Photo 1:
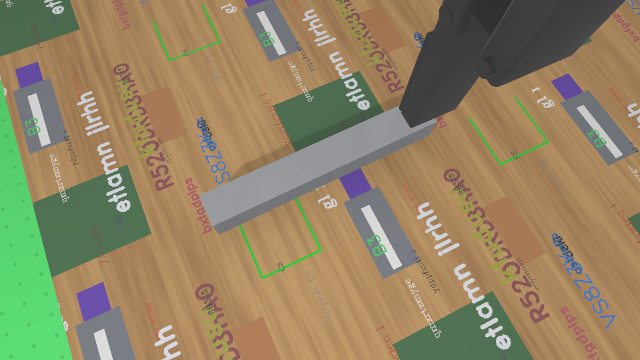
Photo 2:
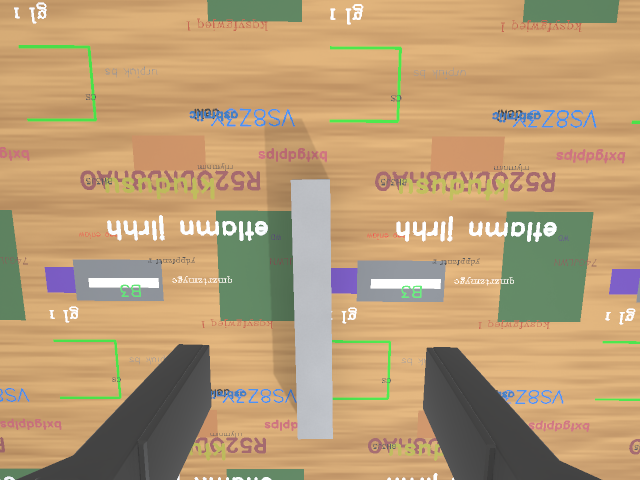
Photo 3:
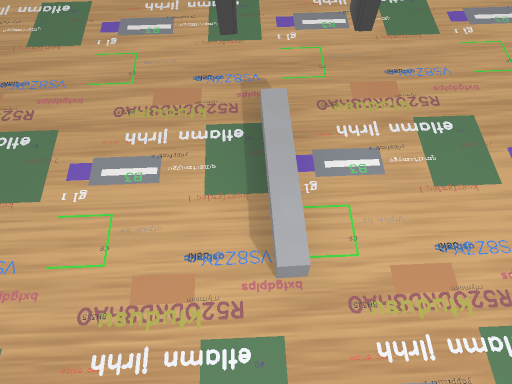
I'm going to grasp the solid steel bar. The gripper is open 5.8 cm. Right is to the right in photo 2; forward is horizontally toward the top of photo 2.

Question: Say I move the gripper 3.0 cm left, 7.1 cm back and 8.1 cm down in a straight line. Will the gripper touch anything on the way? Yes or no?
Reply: No
